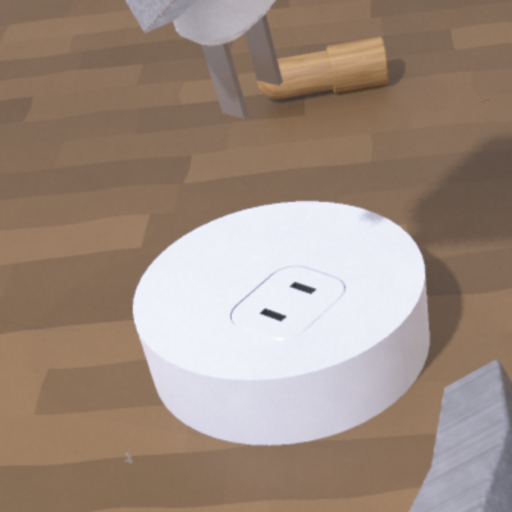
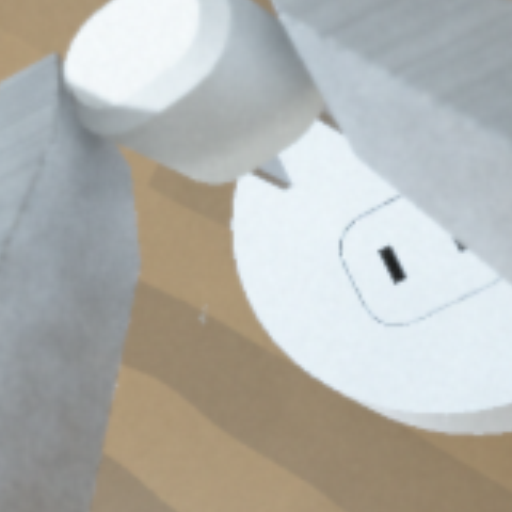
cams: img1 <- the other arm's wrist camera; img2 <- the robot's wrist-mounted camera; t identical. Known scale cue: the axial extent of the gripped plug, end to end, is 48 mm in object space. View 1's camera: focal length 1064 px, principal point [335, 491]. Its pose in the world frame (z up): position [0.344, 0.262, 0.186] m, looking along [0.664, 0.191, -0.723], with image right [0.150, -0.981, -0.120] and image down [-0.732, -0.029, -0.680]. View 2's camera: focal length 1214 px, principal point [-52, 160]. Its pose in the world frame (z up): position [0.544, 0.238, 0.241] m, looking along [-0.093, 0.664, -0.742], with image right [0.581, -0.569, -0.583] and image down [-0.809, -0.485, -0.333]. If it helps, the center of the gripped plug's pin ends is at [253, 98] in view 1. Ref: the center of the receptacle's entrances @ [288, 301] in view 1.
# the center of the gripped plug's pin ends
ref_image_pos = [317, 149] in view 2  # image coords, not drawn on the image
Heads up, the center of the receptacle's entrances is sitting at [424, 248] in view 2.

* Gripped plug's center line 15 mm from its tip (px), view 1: [235, 35]
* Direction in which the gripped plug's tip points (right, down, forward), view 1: [0.19, 0.59, 0.79]
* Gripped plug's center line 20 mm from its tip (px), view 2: [249, 110]
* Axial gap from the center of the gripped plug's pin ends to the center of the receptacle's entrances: 55 mm
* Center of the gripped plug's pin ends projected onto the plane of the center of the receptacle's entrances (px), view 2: [427, 252]
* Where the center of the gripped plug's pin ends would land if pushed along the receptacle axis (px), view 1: [291, 302]
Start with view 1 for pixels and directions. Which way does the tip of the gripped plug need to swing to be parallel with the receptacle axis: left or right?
Left
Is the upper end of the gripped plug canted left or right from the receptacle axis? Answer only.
Left
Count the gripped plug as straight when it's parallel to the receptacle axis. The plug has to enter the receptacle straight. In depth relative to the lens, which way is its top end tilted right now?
Toward the lens
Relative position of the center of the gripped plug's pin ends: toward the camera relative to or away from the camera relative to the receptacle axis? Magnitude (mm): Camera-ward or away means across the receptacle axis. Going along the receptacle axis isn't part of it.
Toward, 1 mm
